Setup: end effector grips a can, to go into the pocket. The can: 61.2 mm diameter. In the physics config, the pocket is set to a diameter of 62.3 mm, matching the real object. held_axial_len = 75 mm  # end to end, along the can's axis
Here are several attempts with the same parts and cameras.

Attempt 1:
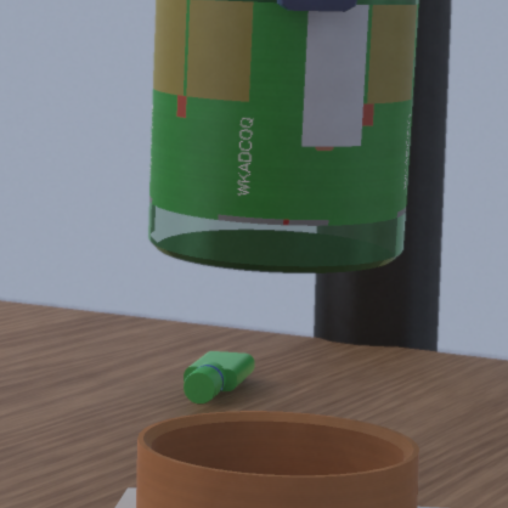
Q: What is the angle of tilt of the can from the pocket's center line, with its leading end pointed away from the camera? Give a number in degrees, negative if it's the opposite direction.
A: 3.9
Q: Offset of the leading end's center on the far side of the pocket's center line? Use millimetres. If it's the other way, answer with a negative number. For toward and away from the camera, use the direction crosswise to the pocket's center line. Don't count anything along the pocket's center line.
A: -3.1
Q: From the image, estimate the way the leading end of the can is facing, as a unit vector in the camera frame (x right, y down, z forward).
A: [-0.03, 0.98, 0.18]

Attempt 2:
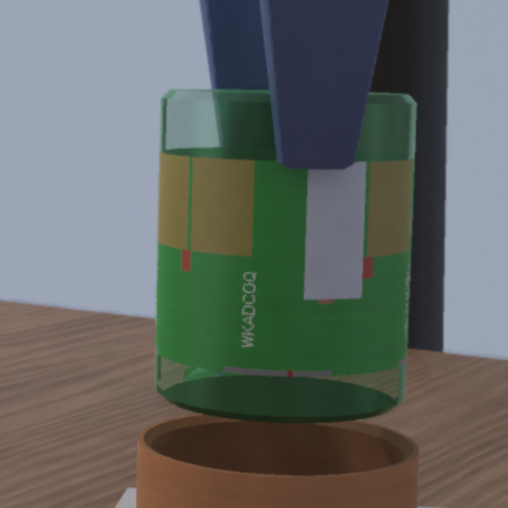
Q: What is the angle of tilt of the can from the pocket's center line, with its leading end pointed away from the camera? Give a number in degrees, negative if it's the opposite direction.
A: 0.0
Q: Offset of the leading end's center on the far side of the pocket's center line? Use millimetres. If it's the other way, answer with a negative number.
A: 0.0
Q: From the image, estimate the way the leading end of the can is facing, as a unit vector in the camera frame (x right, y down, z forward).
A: [-0.02, 0.99, 0.11]

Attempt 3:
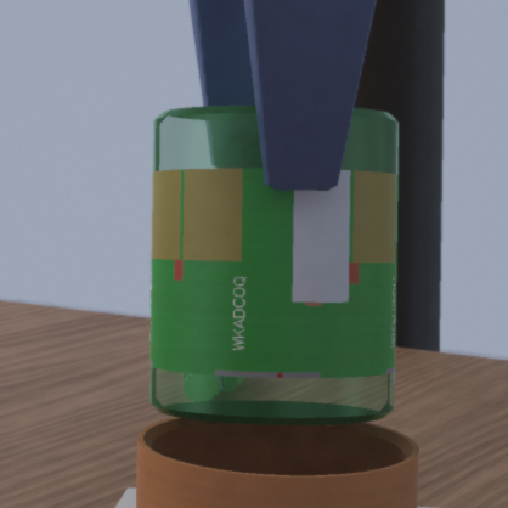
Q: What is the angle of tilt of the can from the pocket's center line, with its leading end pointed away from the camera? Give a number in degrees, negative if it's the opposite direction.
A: -6.1
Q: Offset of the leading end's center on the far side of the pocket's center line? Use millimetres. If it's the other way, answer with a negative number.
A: 8.4
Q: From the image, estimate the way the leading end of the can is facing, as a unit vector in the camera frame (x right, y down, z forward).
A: [-0.01, 1.00, 0.00]

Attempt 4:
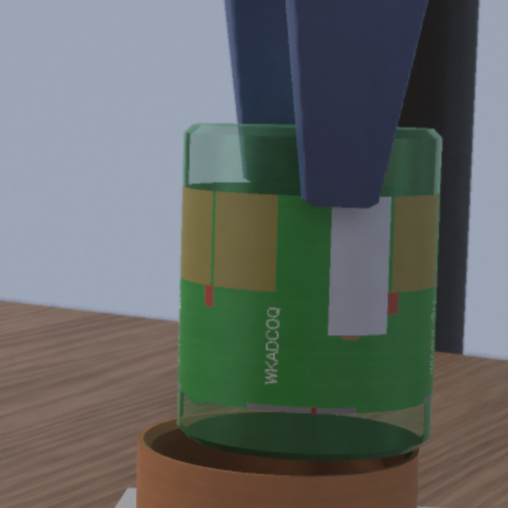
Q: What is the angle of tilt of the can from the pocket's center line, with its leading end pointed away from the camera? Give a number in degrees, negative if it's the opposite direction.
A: -1.3
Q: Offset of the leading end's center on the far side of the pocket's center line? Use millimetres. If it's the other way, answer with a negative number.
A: -4.5
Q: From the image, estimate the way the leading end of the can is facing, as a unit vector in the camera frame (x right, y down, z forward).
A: [-0.02, 1.00, 0.09]

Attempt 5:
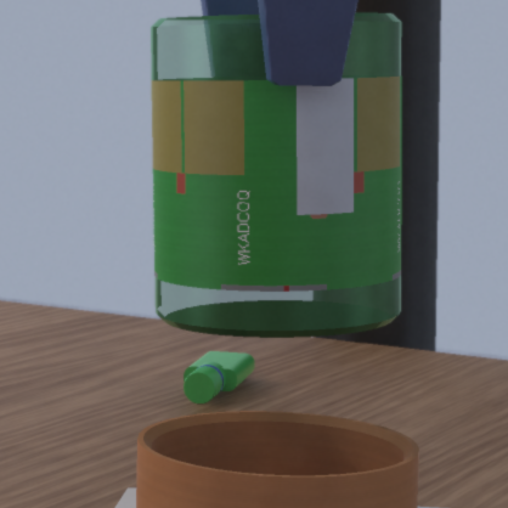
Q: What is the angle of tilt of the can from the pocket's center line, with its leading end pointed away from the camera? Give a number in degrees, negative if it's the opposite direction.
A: 0.6
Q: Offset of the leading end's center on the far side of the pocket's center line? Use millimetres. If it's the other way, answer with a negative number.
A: 10.1
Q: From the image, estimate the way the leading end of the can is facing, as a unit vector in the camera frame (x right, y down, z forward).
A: [0.02, 0.99, 0.11]

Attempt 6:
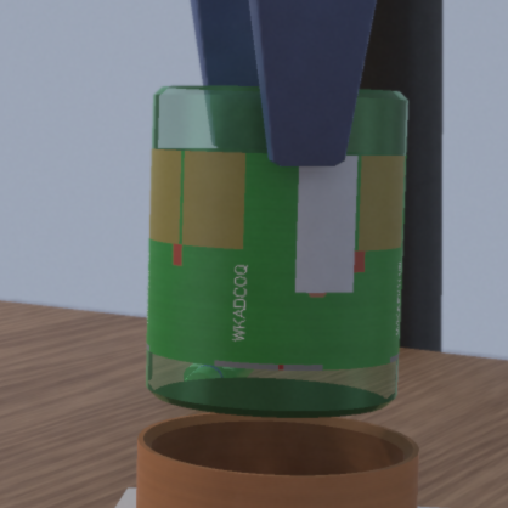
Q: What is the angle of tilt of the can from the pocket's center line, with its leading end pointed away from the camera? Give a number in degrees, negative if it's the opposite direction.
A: -2.0
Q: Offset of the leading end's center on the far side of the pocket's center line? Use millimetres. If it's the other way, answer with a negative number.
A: -1.8
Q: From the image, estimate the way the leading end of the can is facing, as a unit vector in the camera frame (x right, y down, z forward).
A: [-0.02, 1.00, 0.07]

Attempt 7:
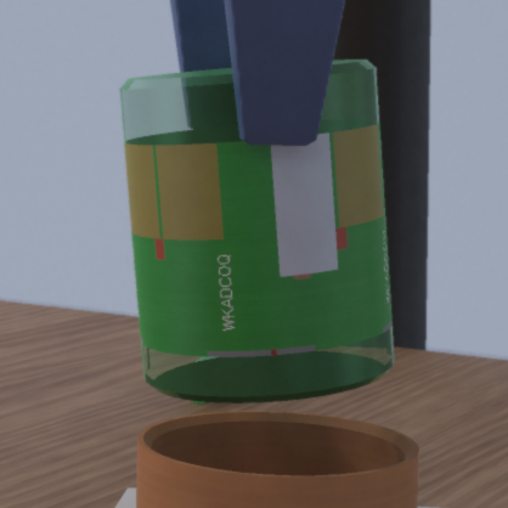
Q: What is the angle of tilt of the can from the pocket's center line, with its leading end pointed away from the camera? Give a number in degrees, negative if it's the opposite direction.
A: 1.5
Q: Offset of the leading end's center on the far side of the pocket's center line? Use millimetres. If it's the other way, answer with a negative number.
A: -0.7
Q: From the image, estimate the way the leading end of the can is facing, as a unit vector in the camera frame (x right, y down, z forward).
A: [0.08, 0.99, 0.12]

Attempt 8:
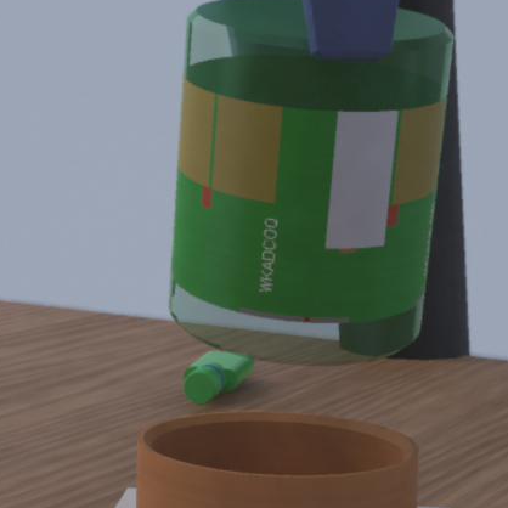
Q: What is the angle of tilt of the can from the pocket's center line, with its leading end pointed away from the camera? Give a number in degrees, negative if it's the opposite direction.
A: 11.3
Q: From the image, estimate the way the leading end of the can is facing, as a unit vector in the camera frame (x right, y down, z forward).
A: [-0.05, 0.95, 0.30]
